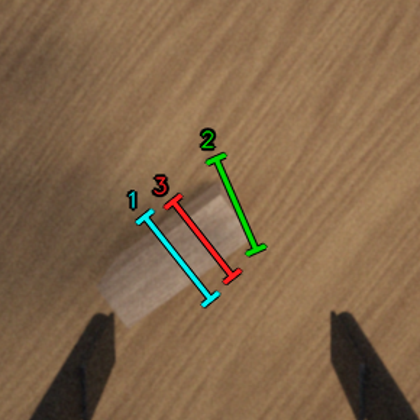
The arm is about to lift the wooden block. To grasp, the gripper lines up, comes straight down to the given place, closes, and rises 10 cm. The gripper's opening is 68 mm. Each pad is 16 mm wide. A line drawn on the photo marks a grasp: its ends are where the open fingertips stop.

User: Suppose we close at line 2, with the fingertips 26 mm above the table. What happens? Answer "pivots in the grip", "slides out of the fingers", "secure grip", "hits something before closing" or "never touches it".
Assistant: secure grip
